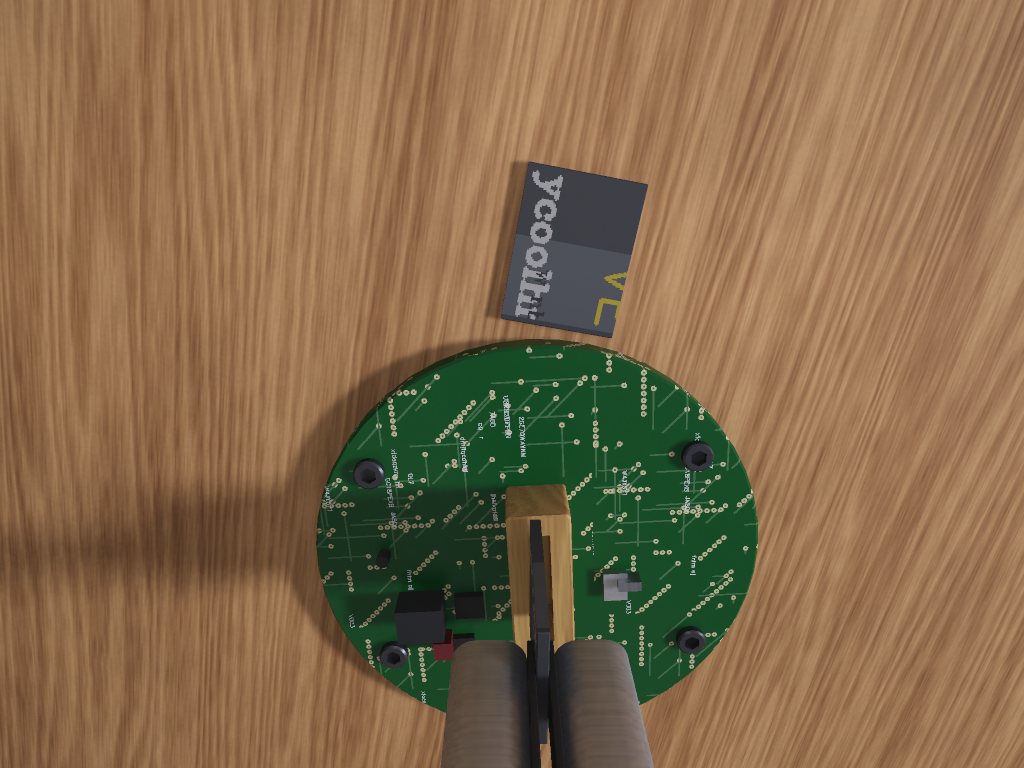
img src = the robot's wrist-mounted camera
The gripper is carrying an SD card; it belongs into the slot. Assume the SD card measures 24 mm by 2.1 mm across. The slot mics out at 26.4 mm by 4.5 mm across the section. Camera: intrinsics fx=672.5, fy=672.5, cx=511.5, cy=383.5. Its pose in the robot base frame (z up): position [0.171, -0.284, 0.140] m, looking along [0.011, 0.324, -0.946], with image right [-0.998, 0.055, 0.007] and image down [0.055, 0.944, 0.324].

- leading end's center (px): [534, 568]
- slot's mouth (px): [541, 590]
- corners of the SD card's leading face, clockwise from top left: [530, 519], [540, 519], [539, 614], [529, 614]
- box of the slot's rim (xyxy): [528, 535, 554, 642]
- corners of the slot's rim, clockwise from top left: [528, 536], [550, 535], [554, 641], [534, 642]
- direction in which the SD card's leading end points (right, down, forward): [-0.01, -0.37, 0.93]
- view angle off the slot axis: 36°
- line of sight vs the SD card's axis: 37°
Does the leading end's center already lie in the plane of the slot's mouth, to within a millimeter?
yes
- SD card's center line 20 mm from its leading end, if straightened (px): [539, 633]
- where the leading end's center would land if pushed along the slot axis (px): [534, 566]
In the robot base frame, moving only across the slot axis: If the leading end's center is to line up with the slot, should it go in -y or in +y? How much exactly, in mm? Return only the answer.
6.0 mm +y
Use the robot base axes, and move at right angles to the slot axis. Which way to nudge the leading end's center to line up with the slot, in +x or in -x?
-x
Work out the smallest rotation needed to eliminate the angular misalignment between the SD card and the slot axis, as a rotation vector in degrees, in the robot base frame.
[3, 0, 0]
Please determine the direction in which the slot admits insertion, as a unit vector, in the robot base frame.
[0.00, 0.00, -1.00]
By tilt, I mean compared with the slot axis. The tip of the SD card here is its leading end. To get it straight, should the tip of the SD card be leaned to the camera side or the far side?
Lean it 3° to the far side.
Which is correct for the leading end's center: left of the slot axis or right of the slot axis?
left
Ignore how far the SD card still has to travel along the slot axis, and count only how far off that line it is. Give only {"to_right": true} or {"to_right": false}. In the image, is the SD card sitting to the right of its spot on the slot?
{"to_right": false}
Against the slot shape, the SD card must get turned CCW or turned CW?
CCW
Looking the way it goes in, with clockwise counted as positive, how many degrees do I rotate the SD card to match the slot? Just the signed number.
-3
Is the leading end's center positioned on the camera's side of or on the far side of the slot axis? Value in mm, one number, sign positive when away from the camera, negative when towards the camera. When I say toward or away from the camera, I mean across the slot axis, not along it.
-6.0
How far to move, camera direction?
6.0 mm away from the camera.
